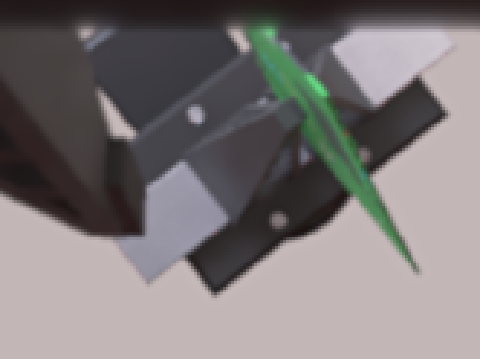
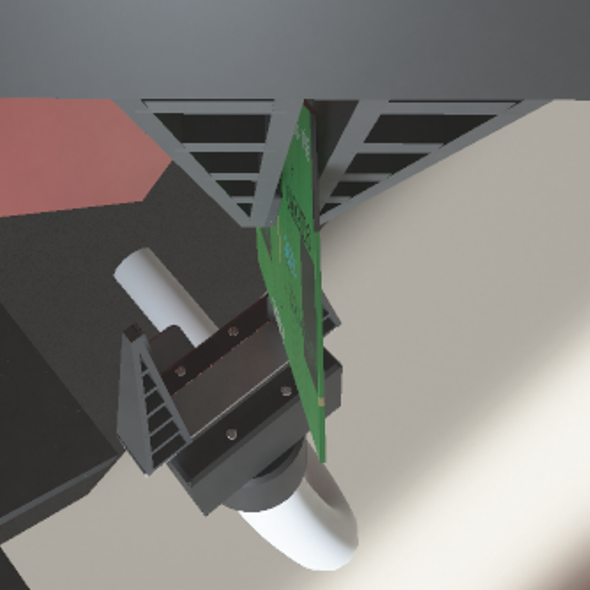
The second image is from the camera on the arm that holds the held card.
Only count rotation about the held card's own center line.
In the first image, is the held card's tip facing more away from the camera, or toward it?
toward
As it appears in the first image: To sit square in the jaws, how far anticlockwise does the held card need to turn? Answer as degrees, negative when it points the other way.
4
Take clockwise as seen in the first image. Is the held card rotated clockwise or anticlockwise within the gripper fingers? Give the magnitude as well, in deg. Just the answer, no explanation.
clockwise, 4°
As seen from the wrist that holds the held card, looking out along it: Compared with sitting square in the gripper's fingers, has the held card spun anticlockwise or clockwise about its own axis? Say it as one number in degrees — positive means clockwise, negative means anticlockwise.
-4
